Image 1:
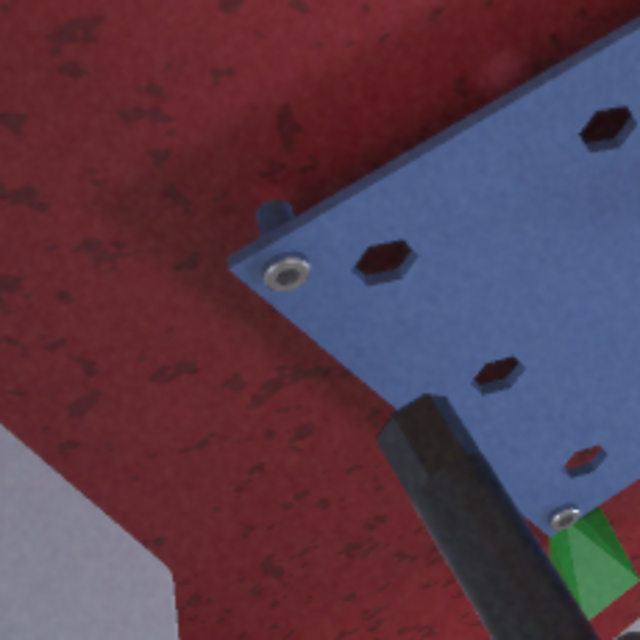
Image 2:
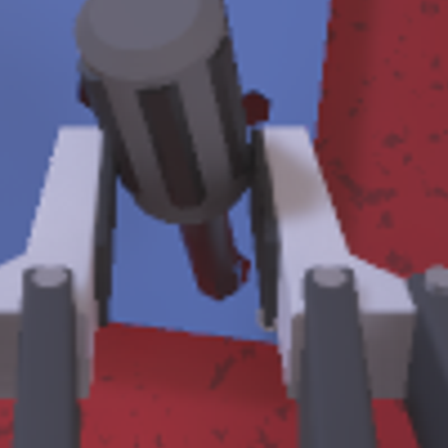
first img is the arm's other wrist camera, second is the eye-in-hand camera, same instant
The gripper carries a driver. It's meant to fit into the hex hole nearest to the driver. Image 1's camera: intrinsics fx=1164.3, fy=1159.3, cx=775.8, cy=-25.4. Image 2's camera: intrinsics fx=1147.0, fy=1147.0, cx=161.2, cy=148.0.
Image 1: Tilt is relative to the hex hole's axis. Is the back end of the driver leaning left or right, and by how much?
Right, 13°

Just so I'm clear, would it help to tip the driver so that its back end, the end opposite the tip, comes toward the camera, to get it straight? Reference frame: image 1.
Yes

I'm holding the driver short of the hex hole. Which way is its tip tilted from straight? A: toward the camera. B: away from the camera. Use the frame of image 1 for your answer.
A

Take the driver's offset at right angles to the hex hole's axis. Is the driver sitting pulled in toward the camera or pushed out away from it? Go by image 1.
Pulled in toward the camera, 8.4 mm.

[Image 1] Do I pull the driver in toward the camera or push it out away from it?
Push it out away from the camera, 8.4 mm.

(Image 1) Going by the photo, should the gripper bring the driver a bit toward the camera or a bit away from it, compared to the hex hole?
A bit away from the camera, 8.4 mm.

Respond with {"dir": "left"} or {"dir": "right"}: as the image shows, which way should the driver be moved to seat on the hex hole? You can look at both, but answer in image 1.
{"dir": "right"}

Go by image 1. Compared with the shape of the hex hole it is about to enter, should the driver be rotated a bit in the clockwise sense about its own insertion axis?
Yes

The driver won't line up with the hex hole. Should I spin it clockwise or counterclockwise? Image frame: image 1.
Spin it 8° clockwise.
